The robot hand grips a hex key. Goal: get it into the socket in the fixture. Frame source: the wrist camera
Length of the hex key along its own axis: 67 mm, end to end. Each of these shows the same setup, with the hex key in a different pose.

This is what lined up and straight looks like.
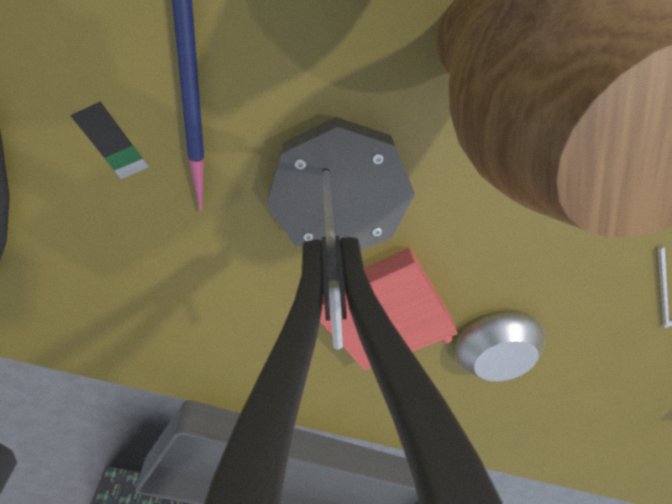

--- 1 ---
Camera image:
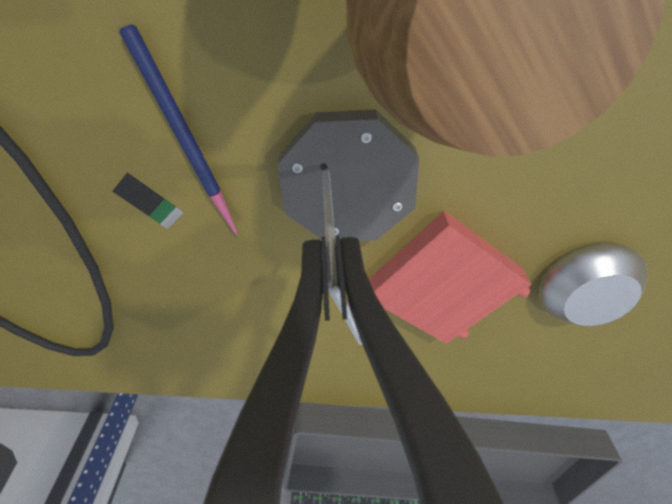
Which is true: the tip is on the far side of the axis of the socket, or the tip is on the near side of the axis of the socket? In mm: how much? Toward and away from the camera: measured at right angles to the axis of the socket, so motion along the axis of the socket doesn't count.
Near side, 0.5 mm
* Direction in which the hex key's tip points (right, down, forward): [-0.05, -0.61, 0.79]
